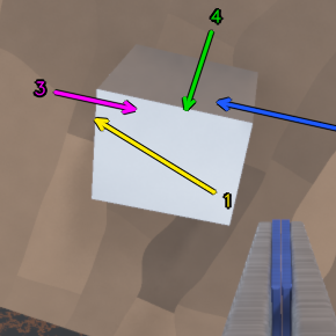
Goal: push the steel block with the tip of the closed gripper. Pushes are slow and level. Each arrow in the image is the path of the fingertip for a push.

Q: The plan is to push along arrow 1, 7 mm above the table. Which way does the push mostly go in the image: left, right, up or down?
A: left

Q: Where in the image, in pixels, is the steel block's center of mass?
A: [180, 131]

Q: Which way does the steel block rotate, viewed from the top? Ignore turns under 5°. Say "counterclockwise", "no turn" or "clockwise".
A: clockwise
